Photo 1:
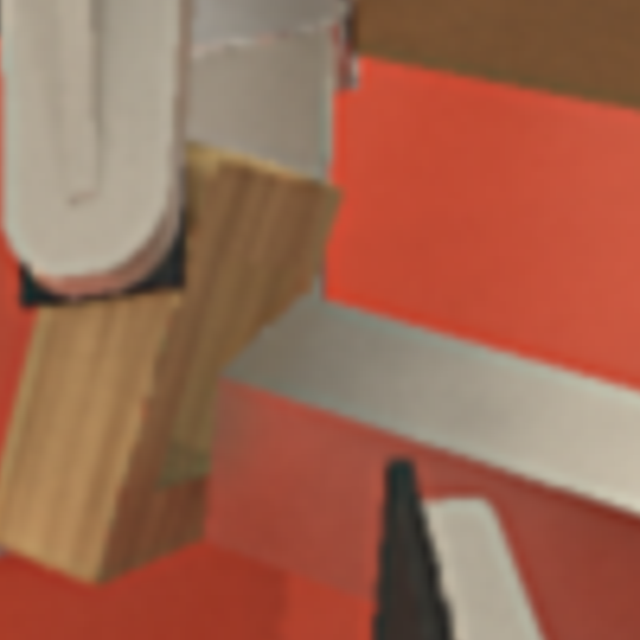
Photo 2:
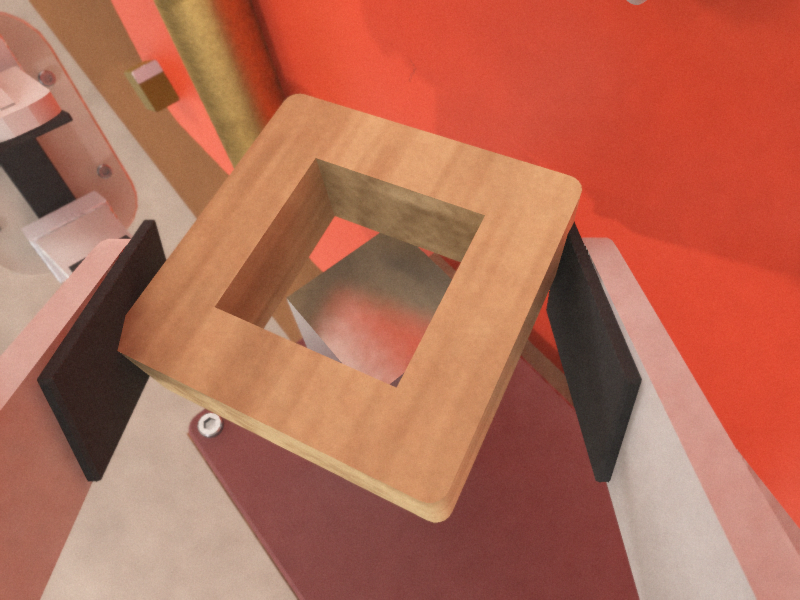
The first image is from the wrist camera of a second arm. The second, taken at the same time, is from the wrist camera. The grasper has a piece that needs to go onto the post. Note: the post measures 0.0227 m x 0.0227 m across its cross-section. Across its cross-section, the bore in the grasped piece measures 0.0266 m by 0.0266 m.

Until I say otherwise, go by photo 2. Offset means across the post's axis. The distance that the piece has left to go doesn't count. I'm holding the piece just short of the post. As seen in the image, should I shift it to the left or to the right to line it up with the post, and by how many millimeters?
To the right, 2.6 mm

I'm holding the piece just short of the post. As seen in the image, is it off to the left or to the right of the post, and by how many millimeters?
To the left, 2.6 mm

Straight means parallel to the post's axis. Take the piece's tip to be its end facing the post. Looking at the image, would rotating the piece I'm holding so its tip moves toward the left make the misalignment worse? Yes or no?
No

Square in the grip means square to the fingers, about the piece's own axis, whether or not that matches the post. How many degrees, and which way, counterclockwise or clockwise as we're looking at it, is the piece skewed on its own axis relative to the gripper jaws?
26 degrees clockwise

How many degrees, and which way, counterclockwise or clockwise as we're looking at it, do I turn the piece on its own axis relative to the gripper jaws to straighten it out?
26 degrees counterclockwise

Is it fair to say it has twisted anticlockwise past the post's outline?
Yes

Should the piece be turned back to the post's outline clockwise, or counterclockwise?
clockwise

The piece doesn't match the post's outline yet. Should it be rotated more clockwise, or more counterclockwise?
It should be rotated more clockwise.

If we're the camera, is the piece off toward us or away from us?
toward us

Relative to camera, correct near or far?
Far
